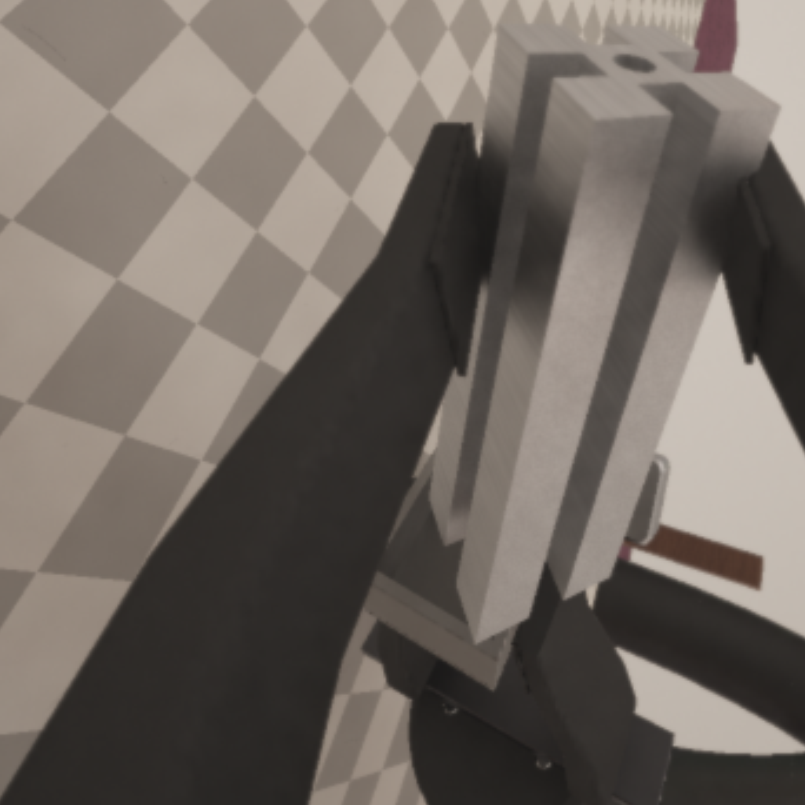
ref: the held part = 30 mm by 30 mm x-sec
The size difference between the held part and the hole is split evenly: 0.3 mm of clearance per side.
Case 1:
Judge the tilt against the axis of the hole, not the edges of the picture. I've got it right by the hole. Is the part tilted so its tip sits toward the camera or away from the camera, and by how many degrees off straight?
Tip toward the camera, 10°

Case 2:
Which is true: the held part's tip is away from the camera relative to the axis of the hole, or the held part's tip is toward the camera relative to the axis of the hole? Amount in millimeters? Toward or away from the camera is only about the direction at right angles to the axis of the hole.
6 mm toward

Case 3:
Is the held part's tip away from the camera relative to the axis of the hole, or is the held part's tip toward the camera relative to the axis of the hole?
toward

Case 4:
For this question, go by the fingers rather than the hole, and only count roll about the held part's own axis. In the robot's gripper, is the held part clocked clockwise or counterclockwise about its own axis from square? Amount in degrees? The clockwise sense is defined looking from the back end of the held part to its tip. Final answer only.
28° counterclockwise
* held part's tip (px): (516, 536)
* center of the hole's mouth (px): (468, 532)
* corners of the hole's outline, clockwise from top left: (448, 445), (553, 500), (492, 639), (373, 568)
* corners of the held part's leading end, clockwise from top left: (429, 497), (548, 454), (609, 577), (474, 644)
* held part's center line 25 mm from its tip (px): (535, 461)
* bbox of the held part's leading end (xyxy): [429, 454, 609, 644]
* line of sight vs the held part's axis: 31°
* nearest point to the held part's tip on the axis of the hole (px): (469, 504)
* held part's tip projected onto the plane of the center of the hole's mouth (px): (513, 564)
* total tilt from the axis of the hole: 11°
